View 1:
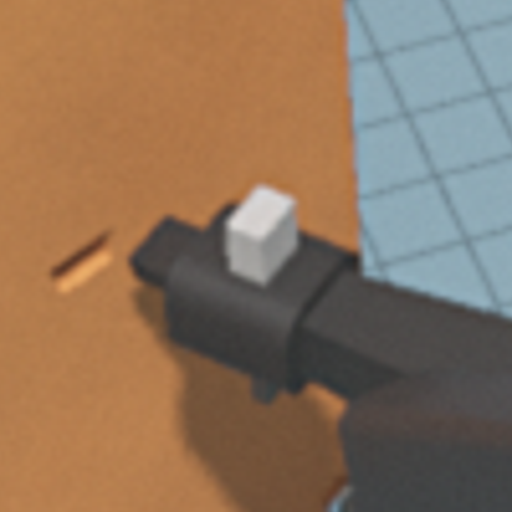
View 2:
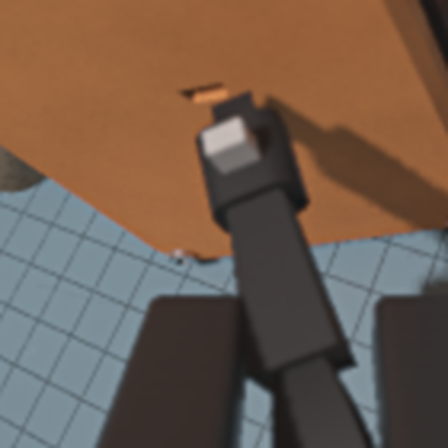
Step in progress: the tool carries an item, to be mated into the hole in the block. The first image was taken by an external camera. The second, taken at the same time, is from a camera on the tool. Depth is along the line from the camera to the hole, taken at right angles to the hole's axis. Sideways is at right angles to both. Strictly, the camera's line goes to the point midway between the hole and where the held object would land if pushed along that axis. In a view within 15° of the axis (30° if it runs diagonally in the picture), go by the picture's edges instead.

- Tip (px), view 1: [146, 248]
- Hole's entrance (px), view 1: [85, 262]
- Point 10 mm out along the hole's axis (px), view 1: [178, 341]
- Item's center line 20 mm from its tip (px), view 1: [391, 352]
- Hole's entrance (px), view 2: [204, 93]
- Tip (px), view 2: [233, 102]
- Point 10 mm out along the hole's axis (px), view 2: [198, 169]
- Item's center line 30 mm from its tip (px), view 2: [297, 347]
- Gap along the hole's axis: 2.0 mm
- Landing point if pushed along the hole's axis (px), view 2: [234, 87]
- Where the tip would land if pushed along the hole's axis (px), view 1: [128, 232]

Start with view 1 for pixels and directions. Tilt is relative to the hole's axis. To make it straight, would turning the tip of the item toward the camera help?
No

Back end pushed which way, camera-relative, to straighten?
Toward the camera.

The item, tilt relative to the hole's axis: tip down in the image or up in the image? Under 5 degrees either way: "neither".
Down

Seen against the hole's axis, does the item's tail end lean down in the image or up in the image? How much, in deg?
Up, 15.2 degrees

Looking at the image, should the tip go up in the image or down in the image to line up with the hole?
Down

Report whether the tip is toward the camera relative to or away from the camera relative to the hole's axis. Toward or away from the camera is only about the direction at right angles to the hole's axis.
Away

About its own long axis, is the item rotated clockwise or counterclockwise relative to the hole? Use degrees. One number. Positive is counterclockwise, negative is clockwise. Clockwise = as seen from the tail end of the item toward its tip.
-3.5

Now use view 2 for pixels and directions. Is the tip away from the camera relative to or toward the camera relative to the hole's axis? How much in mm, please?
Toward, 1.8 mm

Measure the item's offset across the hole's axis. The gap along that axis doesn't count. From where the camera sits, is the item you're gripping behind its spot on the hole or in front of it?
In front
